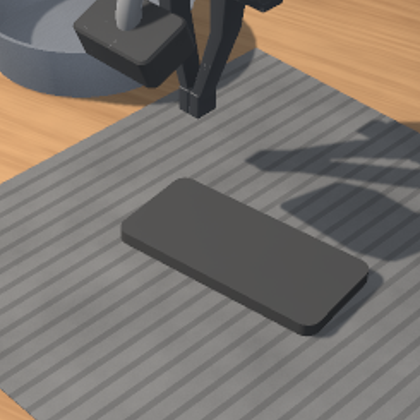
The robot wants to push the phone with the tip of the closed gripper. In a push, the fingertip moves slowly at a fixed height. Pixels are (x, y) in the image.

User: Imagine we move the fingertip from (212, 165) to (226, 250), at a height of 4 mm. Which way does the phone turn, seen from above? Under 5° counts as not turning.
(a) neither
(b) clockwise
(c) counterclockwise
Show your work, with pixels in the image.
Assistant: In the image, it goes mostly down.
The center of mass is at (241, 251).
The push's line passes left of the center of mass.
Pushing down, left of the center of mass, turns it counterclockwise.
Answer: c
